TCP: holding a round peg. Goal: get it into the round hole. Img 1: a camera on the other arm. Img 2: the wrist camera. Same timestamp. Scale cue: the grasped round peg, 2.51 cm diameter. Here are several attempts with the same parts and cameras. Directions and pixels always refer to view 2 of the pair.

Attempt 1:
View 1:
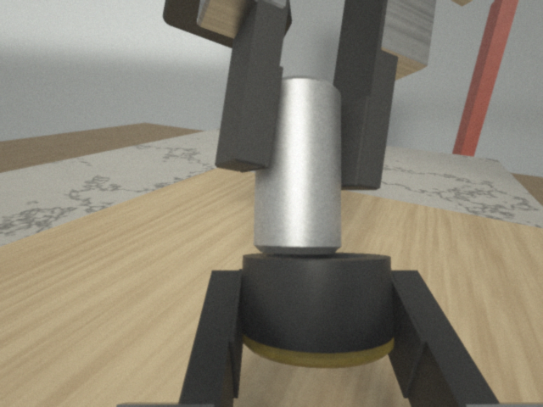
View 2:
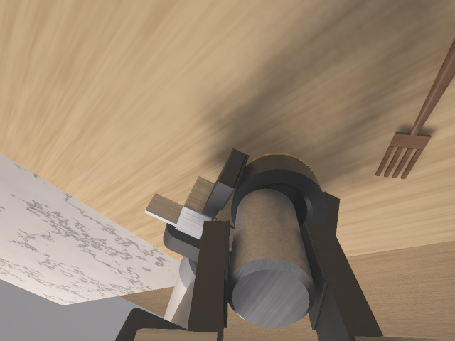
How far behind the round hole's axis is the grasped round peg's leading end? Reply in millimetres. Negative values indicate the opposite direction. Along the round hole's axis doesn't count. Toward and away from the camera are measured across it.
-1

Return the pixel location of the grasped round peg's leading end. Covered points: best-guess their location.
[265, 212]

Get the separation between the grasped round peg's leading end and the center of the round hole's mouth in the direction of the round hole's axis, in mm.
1

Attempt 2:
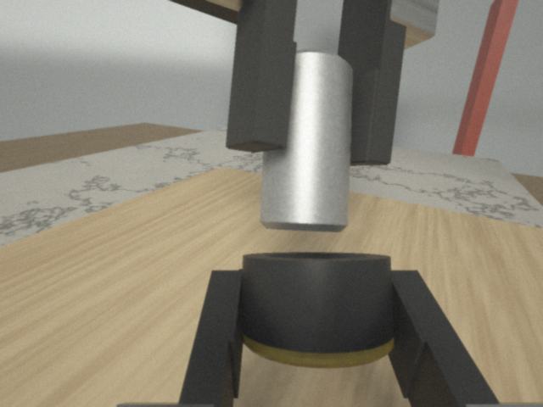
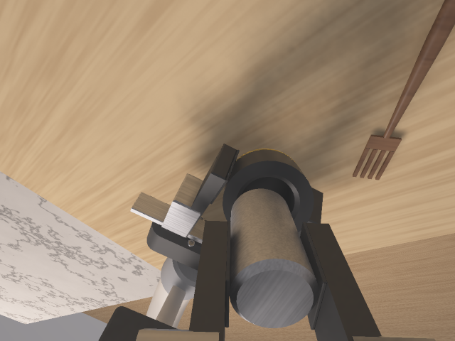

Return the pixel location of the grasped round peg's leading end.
[259, 212]

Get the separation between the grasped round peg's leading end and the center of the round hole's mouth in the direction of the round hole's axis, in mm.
7

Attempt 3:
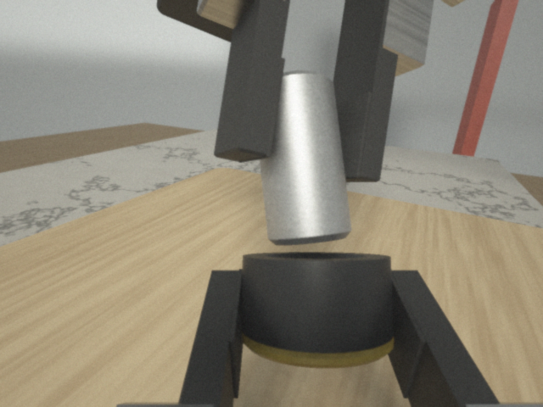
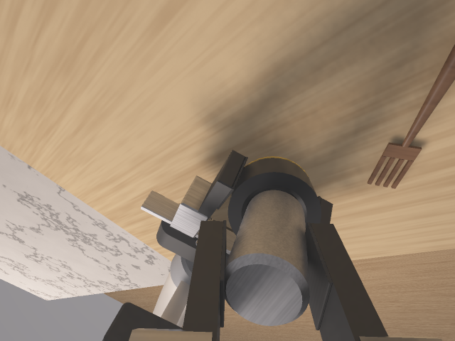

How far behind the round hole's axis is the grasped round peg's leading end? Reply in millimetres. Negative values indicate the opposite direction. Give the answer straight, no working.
-2

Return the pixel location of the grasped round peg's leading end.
[275, 214]

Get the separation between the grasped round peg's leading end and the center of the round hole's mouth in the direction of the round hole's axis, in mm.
4

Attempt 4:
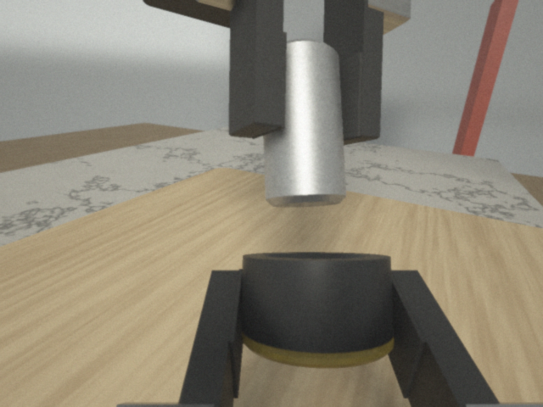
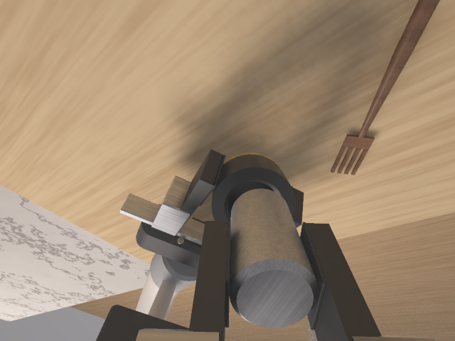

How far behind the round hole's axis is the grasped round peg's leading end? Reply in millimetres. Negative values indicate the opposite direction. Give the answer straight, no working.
-5

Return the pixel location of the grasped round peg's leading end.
[259, 212]

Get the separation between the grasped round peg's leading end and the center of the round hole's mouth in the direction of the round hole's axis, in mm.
15
